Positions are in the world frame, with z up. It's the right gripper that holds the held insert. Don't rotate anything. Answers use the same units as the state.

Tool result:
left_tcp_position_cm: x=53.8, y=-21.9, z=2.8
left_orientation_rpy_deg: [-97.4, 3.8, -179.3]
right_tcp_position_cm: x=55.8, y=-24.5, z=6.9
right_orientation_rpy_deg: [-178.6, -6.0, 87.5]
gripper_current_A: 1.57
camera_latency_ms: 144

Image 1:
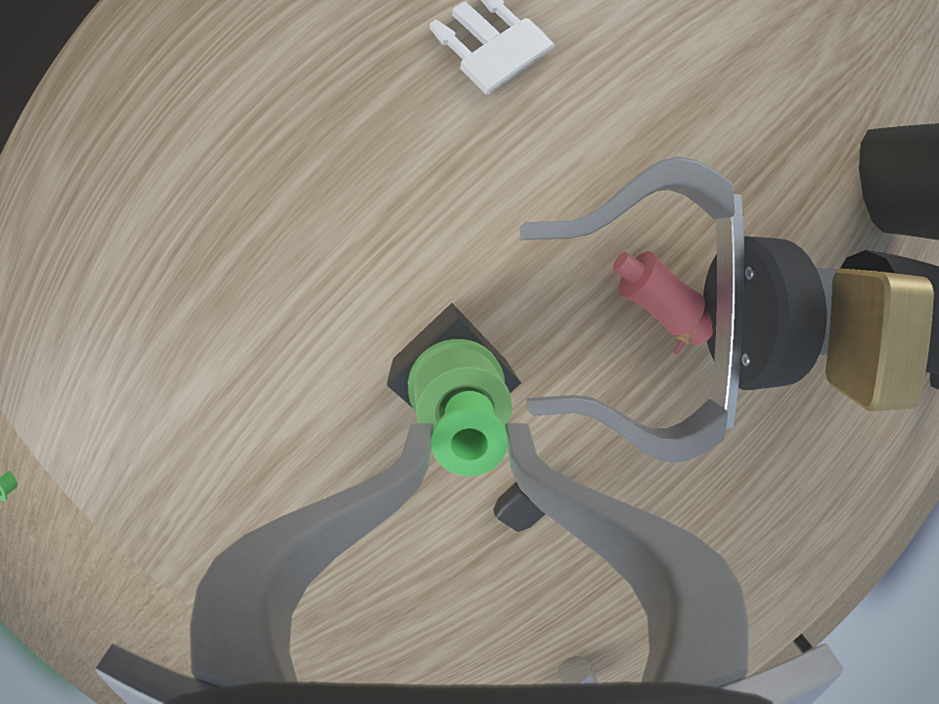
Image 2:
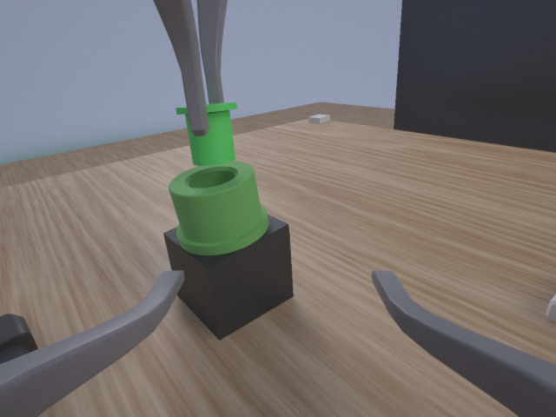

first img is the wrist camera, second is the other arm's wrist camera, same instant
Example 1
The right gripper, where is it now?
x=55.8, y=-24.5, z=6.9
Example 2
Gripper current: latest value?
1.57 A
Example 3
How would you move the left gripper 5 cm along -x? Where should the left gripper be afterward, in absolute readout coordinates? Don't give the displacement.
x=48.8, y=-21.9, z=2.8
